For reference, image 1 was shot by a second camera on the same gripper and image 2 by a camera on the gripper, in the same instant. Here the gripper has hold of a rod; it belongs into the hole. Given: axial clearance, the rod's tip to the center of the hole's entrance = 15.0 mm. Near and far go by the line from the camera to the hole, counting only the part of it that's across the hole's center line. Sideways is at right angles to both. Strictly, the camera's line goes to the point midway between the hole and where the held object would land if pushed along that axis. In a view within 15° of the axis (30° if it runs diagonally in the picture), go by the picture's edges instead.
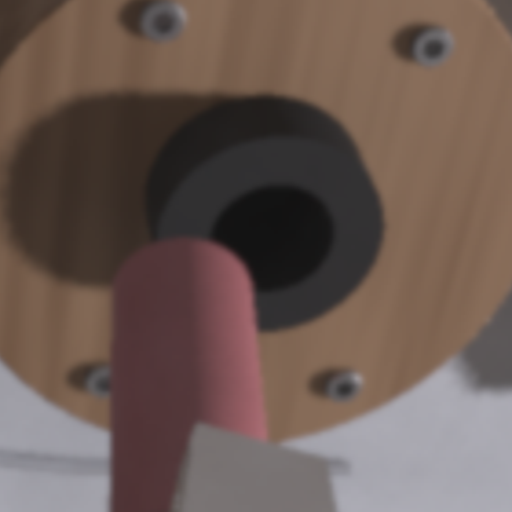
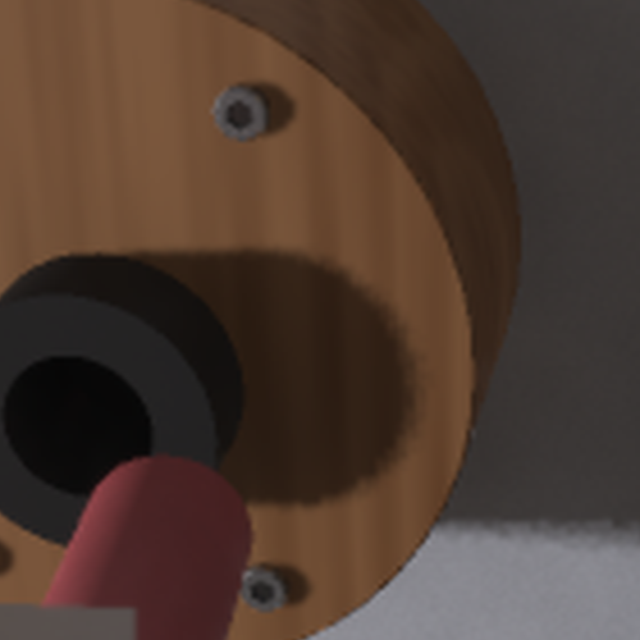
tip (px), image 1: [181, 295]
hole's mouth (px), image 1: [272, 239]
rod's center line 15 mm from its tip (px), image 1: [186, 385]
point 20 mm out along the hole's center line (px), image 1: [308, 339]
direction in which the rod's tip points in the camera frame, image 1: [-0.12, -0.59, 0.80]
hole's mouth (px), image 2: [77, 427]
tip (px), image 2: [168, 532]
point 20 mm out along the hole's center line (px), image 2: [3, 531]
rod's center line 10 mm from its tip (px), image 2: [148, 588]
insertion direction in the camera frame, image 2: [0.26, -0.45, 0.86]
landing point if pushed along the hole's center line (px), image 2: [213, 453]
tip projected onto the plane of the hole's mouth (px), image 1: [162, 221]
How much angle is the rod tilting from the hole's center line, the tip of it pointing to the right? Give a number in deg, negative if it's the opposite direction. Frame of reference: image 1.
7
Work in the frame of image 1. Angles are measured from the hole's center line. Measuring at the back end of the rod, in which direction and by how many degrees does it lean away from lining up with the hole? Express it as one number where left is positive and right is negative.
+7°
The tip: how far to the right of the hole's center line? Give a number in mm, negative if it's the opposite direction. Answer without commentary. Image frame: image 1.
-12
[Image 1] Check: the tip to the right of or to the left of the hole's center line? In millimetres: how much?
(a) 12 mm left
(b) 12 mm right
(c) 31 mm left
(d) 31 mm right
a
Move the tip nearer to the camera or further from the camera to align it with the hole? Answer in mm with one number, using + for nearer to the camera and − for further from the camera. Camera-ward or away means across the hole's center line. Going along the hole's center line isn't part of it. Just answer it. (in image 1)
-7
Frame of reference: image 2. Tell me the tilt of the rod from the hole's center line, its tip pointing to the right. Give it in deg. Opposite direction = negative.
-4
